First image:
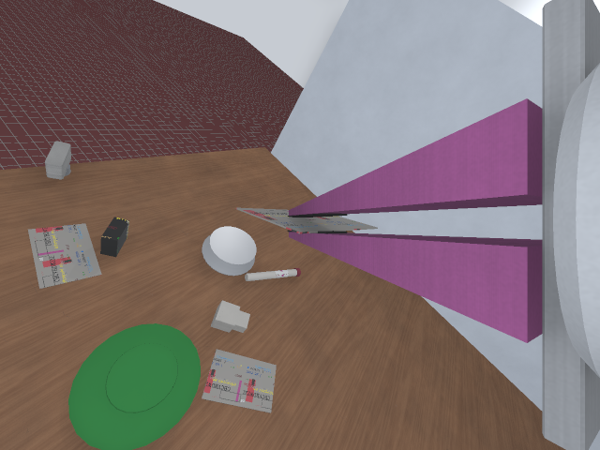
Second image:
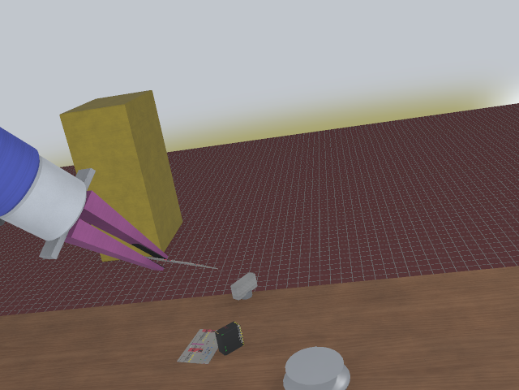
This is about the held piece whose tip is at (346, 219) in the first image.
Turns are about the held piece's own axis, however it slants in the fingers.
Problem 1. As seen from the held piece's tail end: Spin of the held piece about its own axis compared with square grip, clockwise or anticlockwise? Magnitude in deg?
Clockwise, 15 deg

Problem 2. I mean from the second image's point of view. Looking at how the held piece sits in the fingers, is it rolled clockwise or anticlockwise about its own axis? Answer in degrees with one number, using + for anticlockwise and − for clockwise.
15

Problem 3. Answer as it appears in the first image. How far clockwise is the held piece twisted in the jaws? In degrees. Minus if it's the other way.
15

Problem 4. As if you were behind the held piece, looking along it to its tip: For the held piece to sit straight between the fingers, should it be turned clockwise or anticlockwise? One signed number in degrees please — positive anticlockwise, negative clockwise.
15
